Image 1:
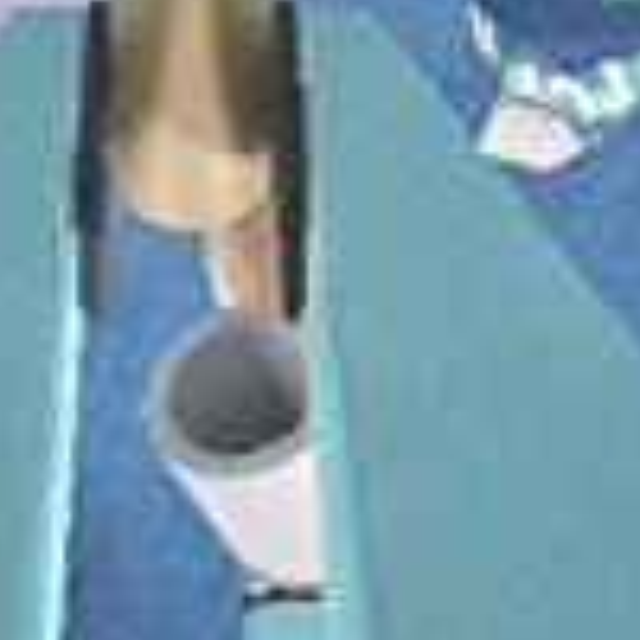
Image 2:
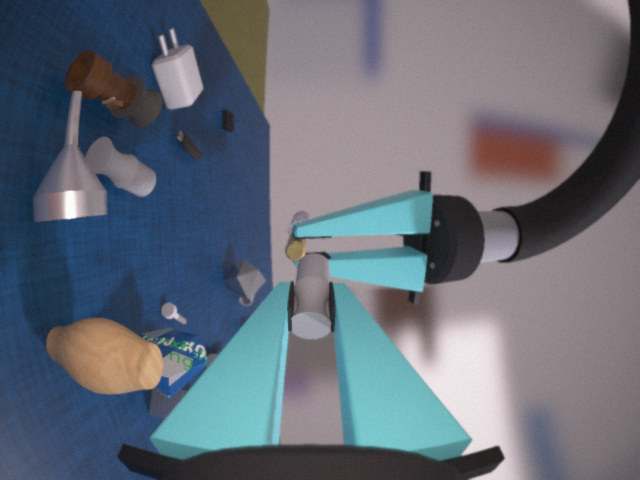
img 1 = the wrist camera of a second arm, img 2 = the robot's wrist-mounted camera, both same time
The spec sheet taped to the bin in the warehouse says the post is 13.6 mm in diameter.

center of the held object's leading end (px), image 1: (244, 386)
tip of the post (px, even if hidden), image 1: (191, 180)
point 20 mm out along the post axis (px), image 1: (191, 315)
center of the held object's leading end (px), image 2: (313, 265)
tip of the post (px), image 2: (295, 251)
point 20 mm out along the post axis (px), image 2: (293, 261)
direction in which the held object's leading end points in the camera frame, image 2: [0.02, -0.55, 0.84]
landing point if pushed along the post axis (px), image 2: (313, 258)
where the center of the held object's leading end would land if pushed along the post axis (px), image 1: (247, 289)

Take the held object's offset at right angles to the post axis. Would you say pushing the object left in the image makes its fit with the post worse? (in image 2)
No

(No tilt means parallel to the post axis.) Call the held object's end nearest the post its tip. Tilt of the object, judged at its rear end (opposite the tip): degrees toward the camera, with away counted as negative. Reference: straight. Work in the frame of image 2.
-20°

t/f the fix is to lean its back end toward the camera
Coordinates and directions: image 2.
true

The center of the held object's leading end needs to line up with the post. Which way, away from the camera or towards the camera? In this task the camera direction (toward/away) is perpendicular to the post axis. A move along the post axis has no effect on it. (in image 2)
towards

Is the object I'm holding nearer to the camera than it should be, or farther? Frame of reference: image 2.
It's farther than it should be.
